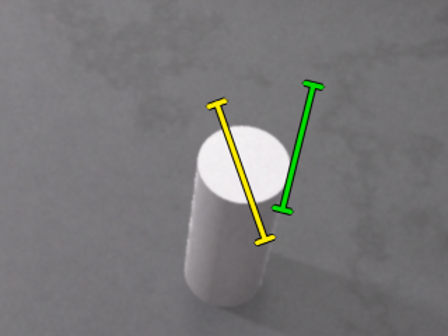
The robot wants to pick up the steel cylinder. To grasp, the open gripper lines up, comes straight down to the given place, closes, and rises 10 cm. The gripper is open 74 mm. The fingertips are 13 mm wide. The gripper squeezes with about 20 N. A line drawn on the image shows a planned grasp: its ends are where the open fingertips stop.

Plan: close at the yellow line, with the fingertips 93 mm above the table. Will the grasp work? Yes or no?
Yes
